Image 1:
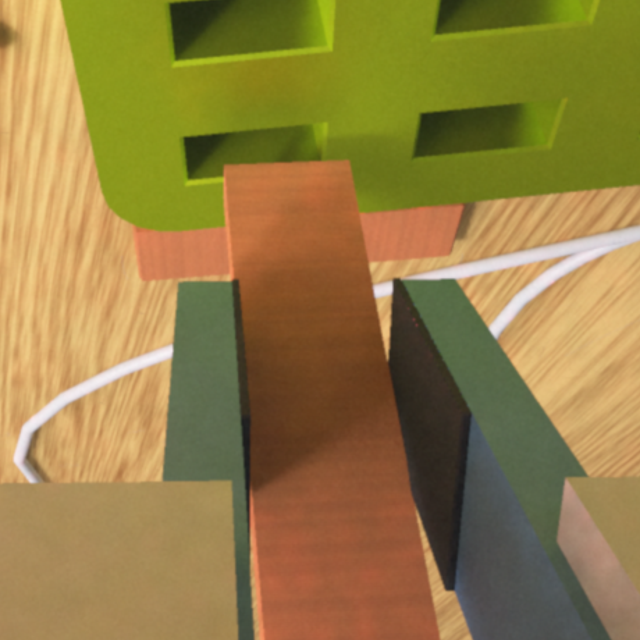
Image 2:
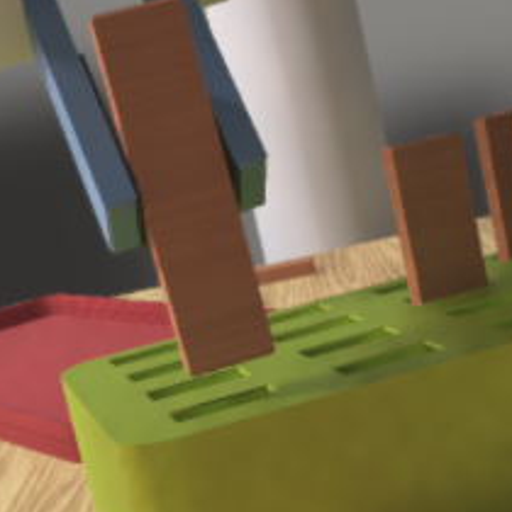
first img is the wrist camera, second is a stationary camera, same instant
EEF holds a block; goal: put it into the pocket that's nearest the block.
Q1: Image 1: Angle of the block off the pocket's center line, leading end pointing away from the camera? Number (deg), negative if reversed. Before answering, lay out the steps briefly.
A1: If it were straight, the block would be seen about 49° from end-on
It's seen about 46° from end-on
Its back end leans 49 - 46 = 3° closer to the camera, so its leading end points farther from the camera
Answer: 3
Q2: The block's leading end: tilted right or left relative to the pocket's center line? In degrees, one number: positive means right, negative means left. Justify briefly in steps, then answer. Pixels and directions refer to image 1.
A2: Leading end at [284, 175]
50 mm back along its center line: [337, 563]
If it were straight, that would be at [351, 572]
The difference has a component of 13.2 px left
At about 10.78 px/mm, that's 13.2 / 10.78 = 1.2 mm
Its back end leans asin(1.2 / 50) = 1° that way, so its leading end points right
Answer: 1
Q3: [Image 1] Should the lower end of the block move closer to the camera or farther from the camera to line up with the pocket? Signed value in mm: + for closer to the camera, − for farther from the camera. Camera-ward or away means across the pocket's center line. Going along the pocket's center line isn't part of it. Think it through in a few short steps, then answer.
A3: Image 1: leading end at [284, 175], pocket at [254, 155]
Image 2: leading end at [231, 364], pocket at [224, 403]
Let g be the gap along the axis, d the offset away from image 1's camera, and s the offset to the right in image 1
s ≈ 3.3 mm
In image 1 it looks 3.0 mm out along the axis: 0.74 g + 0.68 d - 0.01 s = 3.0
In image 2 it looks 6.1 mm out along the axis: 0.97 g - 0.22 d + 0.07 s = 6.1
Solving: g = 5.7 mm, d = -1.7 mm
Answer: -1.7
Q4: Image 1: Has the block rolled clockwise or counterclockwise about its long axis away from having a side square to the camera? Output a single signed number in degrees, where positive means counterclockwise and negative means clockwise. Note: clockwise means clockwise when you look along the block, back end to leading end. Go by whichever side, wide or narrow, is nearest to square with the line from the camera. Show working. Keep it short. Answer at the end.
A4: Across its leading end, its midline runs from [228, 177] to [340, 173]
Square to the camera, that would run from [229, 183] to [340, 167]
So it's rolled about 9° clockwise
Answer: -9
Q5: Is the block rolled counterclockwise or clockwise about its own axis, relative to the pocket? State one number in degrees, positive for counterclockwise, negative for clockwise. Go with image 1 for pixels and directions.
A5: -3
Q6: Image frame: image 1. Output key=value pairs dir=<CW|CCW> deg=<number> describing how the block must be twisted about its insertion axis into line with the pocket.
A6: dir=CCW deg=3
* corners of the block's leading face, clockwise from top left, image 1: [229, 165], [342, 160], [338, 185], [228, 190]
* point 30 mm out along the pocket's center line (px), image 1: [283, 355]
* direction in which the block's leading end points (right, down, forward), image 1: [-0.05, -0.80, 0.60]
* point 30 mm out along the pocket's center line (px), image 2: [183, 229]
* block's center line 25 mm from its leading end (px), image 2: [192, 220]
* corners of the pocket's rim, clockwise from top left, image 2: [169, 412], [266, 385], [279, 393], [179, 421]
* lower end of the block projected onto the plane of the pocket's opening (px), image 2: [238, 396]
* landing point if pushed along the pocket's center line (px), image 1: [279, 141]
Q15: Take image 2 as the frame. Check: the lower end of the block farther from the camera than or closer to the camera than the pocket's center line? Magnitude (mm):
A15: 2.6 mm farther
